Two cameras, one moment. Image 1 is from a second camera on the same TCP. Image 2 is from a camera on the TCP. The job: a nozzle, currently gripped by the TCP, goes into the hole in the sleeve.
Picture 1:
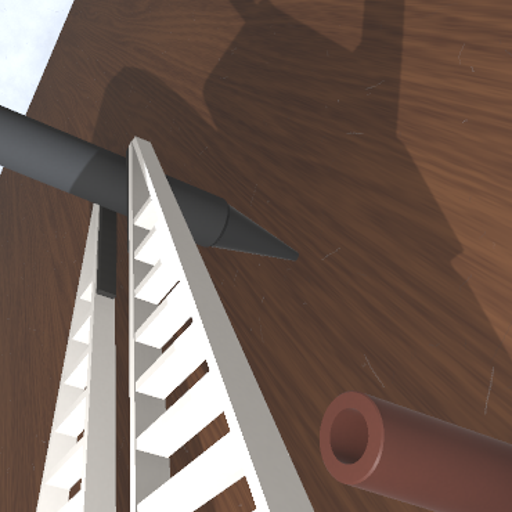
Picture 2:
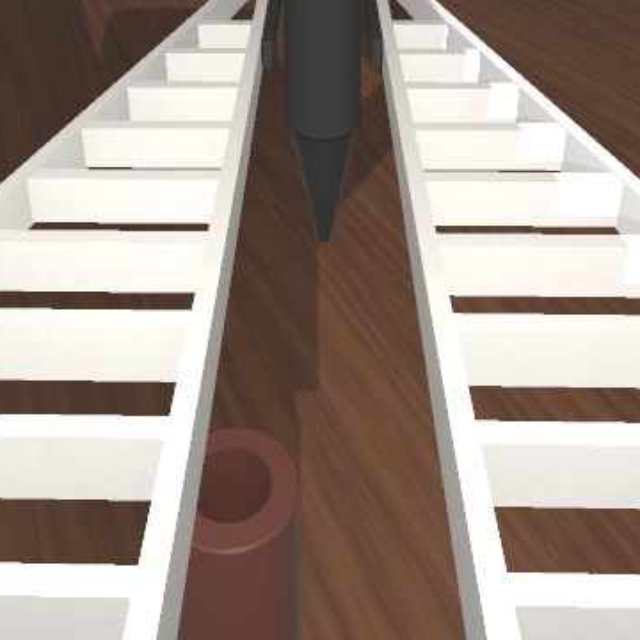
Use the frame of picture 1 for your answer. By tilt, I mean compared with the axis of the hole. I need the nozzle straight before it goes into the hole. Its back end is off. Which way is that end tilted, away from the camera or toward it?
Away from the camera.
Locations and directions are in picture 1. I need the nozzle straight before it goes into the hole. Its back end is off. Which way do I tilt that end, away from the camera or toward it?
Toward the camera.
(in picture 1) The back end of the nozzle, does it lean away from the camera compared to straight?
Yes
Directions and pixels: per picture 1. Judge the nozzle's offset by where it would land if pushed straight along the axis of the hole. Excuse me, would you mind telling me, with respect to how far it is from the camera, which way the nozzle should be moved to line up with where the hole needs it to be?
Nearer the camera
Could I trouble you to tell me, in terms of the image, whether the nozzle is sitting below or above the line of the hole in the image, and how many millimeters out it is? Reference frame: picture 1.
Above, 35.7 mm
